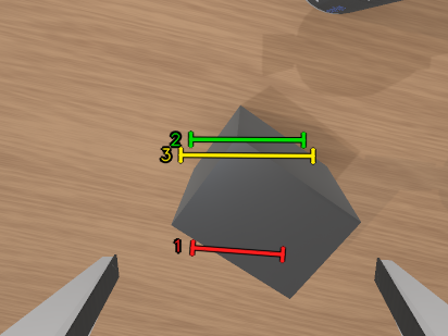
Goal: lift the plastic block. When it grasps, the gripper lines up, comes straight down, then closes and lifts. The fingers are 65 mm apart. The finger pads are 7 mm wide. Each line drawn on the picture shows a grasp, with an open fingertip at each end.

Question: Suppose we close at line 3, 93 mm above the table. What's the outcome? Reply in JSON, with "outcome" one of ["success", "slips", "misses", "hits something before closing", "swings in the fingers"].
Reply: {"outcome": "misses"}
